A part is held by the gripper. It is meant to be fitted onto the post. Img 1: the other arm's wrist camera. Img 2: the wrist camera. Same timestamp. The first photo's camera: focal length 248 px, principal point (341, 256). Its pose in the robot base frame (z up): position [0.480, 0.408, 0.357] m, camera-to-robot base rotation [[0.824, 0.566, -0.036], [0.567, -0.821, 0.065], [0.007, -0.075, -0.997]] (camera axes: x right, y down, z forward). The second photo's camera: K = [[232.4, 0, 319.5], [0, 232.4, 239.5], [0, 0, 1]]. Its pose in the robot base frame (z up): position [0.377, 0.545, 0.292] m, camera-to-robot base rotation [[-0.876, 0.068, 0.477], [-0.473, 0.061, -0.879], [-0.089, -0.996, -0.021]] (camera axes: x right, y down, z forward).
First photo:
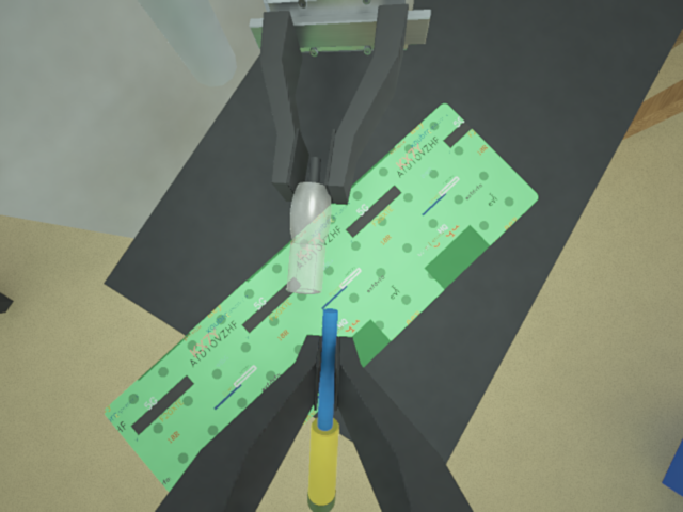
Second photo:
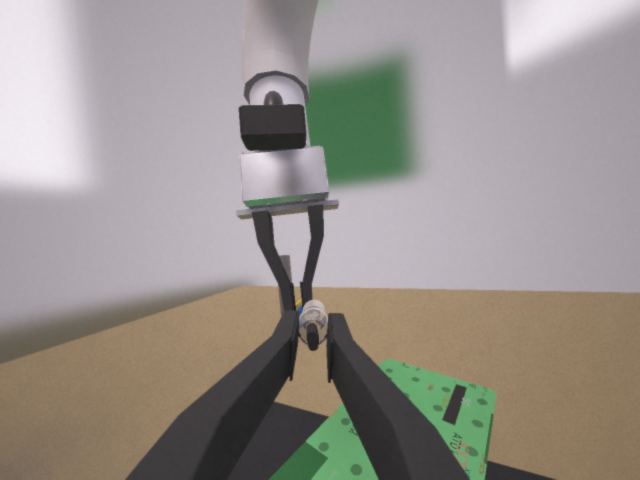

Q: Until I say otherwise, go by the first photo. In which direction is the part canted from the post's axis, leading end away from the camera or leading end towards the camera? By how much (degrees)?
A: 3° towards

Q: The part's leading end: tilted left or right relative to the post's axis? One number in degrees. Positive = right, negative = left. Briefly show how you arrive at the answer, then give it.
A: Leading end at (304, 291)
50 mm back along its center line: (313, 190)
If it were straight, that would be at (308, 188)
The difference has a component of 4.3 px right
At about 2.07 px/mm, that's 4.3 / 2.07 = 2.1 mm
Its tail end leans asin(2.1 / 50) = 2° that way, so its leading end points left
=> -2

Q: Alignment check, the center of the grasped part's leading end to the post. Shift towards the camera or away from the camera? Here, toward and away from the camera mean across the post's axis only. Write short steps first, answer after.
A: The first photo: leading end at (304, 291), post at (330, 310)
The second photo: leading end at (314, 310), post at (298, 322)
Let g be the gap along the axis, d the offset away from the first photo's camera, and s the offset to the right in the first photo
s ≈ -14.0 mm
In the first photo it looks 8.9 mm out along the axis: 0.96 g + 0.28 d + 0.02 s = 8.9
In the second photo it looks -10.5 mm out along the axis: 0.22 g + 0.91 d + 0.36 s = -10.5
Solving: g = 12.2 mm, d = -8.9 mm
=> Away
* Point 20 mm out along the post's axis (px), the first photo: (332, 273)
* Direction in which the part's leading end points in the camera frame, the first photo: [-0.09, 1.00, 0.01]
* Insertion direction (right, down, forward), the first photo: [-0.05, 1.00, 0.07]
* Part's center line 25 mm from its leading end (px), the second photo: (313, 319)
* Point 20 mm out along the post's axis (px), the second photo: (297, 328)
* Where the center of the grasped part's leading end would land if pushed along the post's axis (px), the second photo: (313, 308)
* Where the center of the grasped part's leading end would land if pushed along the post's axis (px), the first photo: (303, 315)
